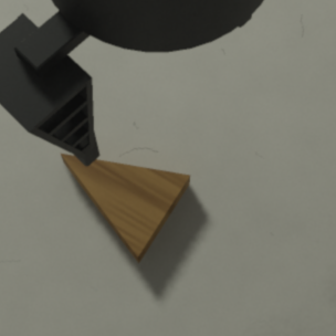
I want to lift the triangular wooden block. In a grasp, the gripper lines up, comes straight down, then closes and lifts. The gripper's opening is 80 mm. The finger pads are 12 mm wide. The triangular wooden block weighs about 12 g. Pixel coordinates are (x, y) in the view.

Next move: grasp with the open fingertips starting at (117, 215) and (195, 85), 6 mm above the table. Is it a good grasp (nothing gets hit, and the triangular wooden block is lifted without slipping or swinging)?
No
